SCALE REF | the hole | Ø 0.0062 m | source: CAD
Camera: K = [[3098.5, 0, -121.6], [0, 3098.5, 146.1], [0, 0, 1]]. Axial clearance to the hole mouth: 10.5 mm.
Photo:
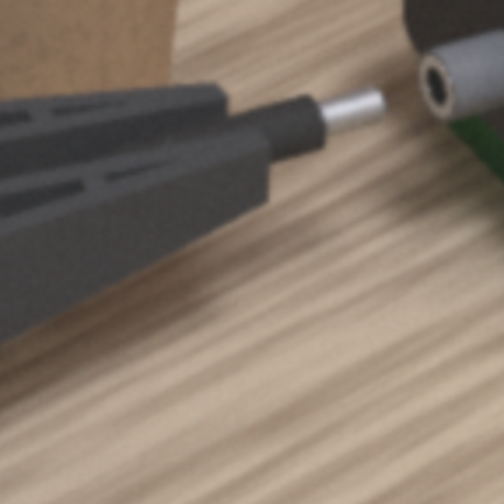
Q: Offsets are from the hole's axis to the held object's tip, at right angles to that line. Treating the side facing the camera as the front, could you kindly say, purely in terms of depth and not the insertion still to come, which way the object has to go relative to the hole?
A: Toward the back

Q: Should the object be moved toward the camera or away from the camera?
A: away from the camera

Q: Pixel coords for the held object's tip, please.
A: [379, 102]

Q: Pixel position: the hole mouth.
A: [436, 86]

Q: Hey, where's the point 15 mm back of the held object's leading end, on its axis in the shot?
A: [287, 129]

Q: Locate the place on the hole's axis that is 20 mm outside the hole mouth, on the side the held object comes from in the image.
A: [315, 121]

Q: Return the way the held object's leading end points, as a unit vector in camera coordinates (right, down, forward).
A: [0.93, -0.26, 0.28]

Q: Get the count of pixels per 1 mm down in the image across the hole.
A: 6.8

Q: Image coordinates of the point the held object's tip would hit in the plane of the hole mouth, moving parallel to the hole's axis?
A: [443, 84]

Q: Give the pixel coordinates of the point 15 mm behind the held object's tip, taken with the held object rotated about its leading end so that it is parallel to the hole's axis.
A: [287, 129]
